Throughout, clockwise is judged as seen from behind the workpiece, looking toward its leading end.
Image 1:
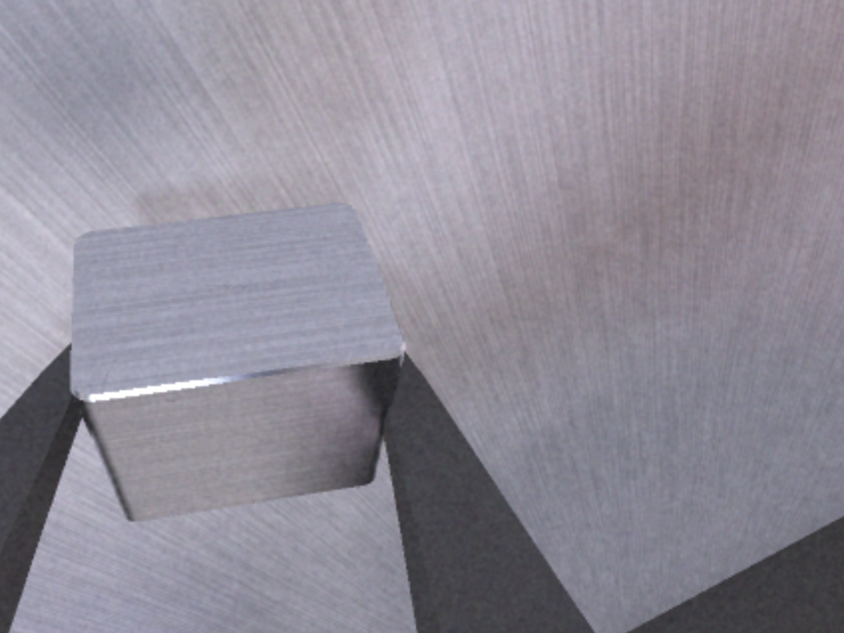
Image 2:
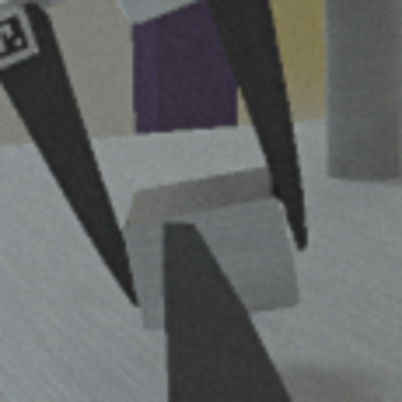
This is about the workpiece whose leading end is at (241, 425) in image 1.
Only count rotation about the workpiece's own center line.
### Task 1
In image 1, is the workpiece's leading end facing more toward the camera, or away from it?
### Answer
Away
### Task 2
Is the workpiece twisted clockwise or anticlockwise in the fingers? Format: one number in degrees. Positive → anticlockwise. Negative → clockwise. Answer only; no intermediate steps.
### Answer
+10
